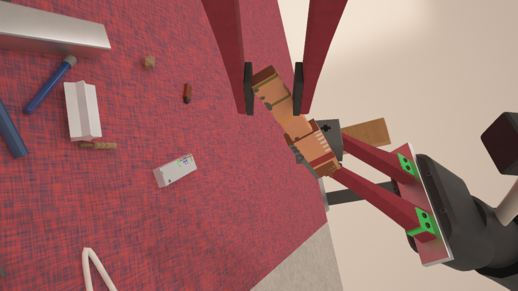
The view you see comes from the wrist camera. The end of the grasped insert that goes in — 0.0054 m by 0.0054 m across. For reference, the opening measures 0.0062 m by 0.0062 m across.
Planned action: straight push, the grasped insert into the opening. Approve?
No. Swing the grasped insert's tail end 14.0 degrees to the right and 16.1 degrees further from the camera, pivoting on its tip. Roll it 16.9 degrees clockwise, as seen from its tail end. Move the grasped insert 3.1 mm to the left and 36.3 mm further from the camera. Then guide it straight in.

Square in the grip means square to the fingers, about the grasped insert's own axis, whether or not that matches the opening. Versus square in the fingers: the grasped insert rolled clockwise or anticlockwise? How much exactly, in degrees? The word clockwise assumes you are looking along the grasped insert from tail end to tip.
Unclear from this view: probably between 12.0 degrees anticlockwise and 51.0 degrees anticlockwise. I'd look again from closer, or from another side.
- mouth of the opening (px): [325, 128]
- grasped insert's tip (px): [329, 173]
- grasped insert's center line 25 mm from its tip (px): [318, 156]
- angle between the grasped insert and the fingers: 23.1 degrees
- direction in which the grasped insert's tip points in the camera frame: [0.42, 0.41, 0.81]
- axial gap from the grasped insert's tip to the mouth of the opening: 1.1 mm
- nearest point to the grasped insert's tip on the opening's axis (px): [325, 126]
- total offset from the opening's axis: 36.4 mm
